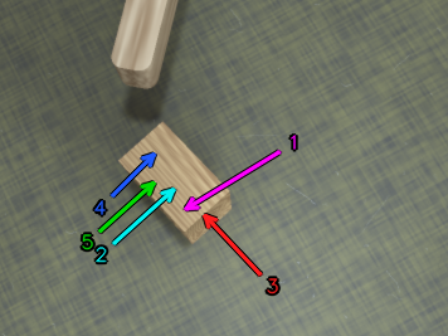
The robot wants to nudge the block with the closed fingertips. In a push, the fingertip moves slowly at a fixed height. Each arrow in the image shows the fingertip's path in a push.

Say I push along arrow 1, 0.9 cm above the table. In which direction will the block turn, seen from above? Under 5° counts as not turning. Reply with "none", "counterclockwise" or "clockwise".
clockwise
